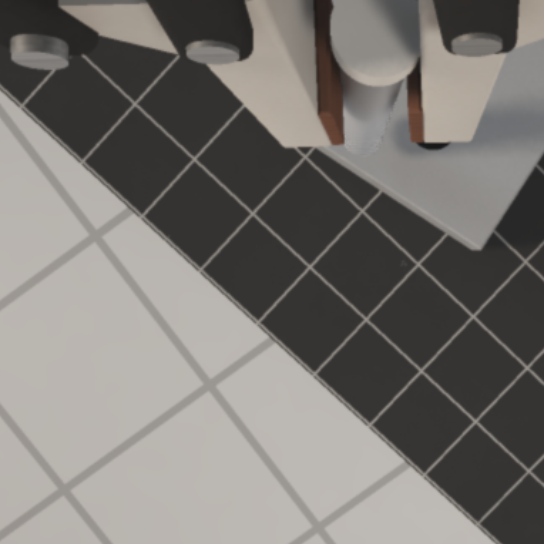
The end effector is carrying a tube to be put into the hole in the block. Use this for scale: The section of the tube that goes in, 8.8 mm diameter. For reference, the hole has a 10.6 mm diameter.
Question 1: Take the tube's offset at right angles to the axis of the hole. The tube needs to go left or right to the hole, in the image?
Right

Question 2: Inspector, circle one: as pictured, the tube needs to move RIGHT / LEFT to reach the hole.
Right

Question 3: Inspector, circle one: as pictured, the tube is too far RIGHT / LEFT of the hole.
Left

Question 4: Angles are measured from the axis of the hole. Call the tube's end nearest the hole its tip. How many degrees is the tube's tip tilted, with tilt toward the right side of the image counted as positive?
-6°

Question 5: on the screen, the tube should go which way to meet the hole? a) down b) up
b

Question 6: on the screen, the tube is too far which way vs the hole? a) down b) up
a

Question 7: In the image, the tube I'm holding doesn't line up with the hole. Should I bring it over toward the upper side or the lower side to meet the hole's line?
upper
